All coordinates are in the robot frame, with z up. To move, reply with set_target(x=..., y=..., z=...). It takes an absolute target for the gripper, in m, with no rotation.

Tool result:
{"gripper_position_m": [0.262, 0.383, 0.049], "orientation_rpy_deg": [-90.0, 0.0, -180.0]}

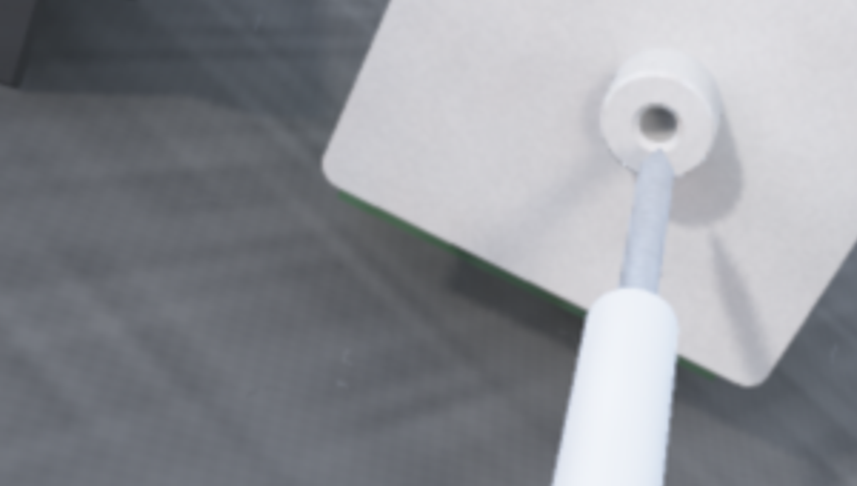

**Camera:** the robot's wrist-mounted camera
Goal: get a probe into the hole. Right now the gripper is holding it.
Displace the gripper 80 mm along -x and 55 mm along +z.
set_target(x=0.182, y=0.383, z=0.104)

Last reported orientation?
[-90.0, 0.0, -180.0]
